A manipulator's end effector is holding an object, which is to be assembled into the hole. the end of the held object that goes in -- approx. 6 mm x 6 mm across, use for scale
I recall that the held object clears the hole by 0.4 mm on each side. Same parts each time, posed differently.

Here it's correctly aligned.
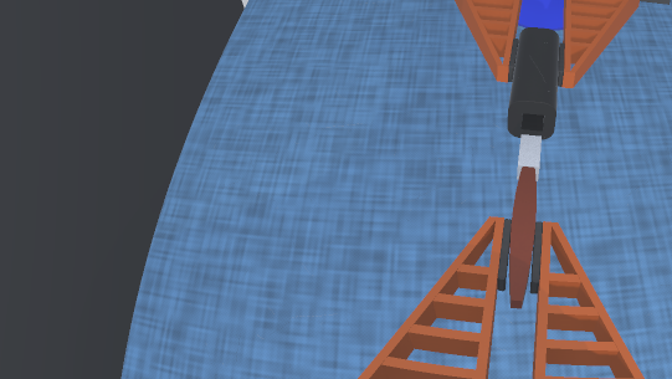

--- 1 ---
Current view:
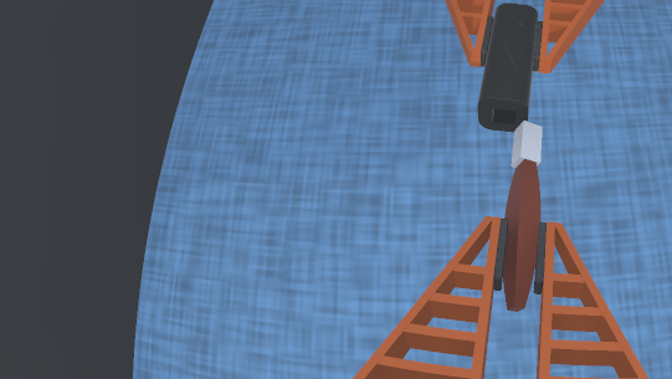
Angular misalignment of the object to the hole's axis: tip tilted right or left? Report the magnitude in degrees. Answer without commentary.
1° left
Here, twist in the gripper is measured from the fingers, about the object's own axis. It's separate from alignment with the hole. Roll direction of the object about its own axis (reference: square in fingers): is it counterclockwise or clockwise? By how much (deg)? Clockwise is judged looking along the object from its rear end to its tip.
24° clockwise
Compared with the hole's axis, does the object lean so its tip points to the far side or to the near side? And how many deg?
0°
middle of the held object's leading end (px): (528, 128)
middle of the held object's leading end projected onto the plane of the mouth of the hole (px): (529, 118)
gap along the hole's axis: 3.7 mm

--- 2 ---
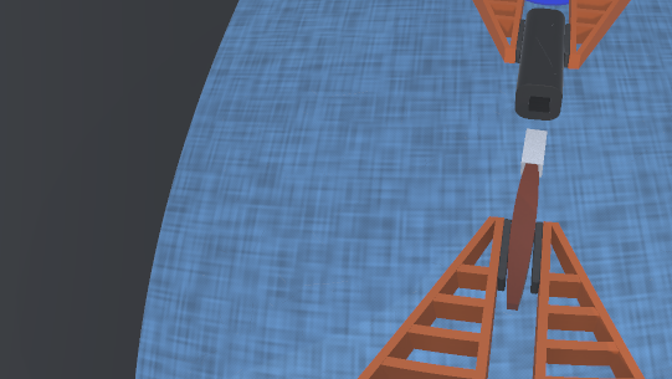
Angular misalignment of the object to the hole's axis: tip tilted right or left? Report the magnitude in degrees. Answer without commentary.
3° right
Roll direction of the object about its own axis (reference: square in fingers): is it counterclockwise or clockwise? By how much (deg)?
0°
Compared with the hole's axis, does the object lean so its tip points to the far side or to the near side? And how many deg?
0°
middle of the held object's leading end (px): (536, 136)
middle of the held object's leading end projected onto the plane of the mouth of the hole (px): (539, 97)
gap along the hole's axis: 15.9 mm

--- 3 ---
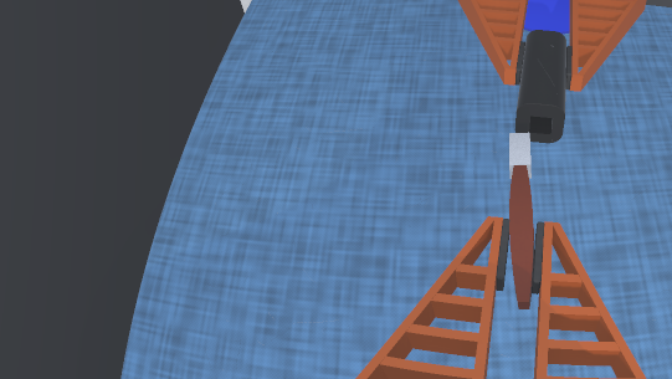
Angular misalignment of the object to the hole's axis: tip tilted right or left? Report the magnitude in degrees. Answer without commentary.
5° left
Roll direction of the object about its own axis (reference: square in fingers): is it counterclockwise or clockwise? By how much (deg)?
5° counterclockwise
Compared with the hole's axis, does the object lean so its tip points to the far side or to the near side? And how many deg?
2° to the near side
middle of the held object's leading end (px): (519, 139)
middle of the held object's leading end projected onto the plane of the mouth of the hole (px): (521, 123)
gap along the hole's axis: 6.8 mm

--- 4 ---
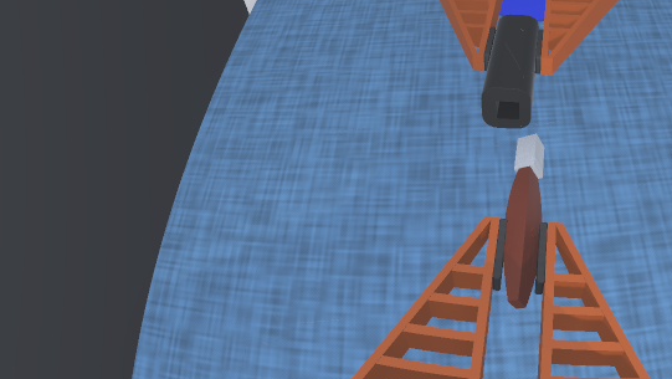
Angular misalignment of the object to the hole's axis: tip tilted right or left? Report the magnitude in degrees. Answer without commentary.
0°
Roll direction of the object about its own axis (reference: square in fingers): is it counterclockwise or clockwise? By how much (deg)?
27° counterclockwise
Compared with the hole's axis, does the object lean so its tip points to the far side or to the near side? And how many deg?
0°
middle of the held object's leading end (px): (531, 142)
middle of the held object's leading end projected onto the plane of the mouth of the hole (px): (532, 128)
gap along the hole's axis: 6.1 mm

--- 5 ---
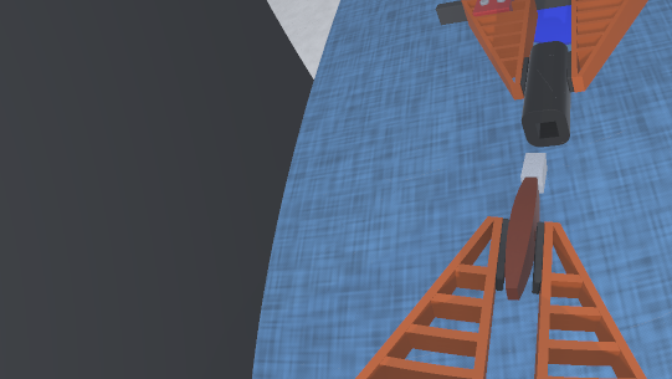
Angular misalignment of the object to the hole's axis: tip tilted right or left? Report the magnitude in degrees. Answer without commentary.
3° right
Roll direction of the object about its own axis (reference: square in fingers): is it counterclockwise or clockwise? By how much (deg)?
10° counterclockwise
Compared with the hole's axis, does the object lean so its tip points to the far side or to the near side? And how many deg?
11° to the far side
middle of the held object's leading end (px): (536, 160)
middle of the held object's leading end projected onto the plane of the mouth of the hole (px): (539, 126)
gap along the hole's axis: 15.5 mm

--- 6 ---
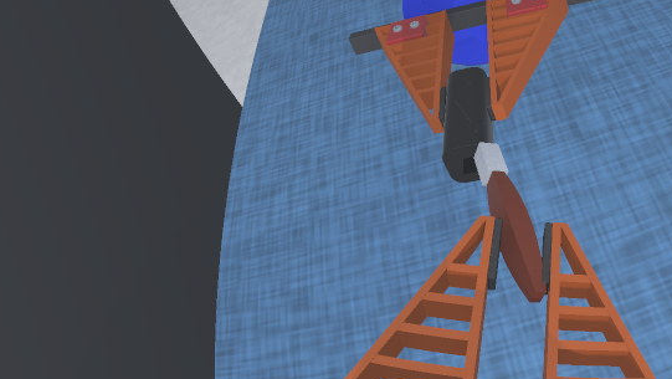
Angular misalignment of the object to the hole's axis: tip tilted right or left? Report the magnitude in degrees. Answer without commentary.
11° left
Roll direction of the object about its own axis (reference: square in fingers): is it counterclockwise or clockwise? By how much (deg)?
16° clockwise
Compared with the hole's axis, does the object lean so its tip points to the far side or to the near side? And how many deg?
3° to the far side
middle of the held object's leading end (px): (485, 150)
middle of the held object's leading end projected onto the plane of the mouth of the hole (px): (485, 146)
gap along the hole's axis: 1.8 mm

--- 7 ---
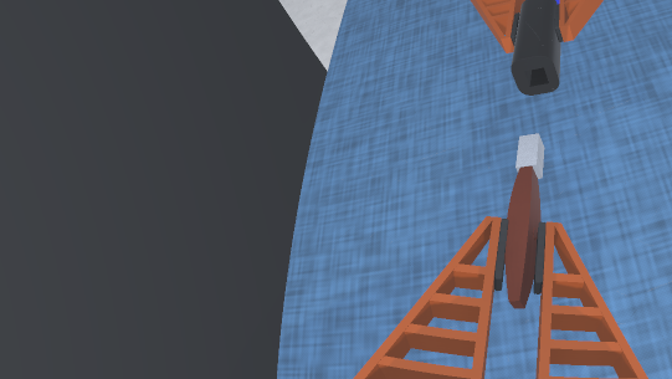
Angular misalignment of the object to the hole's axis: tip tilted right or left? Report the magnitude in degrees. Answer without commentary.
0°
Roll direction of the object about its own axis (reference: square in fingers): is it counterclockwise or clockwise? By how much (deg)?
20° counterclockwise
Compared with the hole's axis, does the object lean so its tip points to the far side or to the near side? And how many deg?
1° to the near side
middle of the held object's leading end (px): (532, 141)
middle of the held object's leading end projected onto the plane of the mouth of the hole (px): (537, 80)
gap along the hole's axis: 29.0 mm
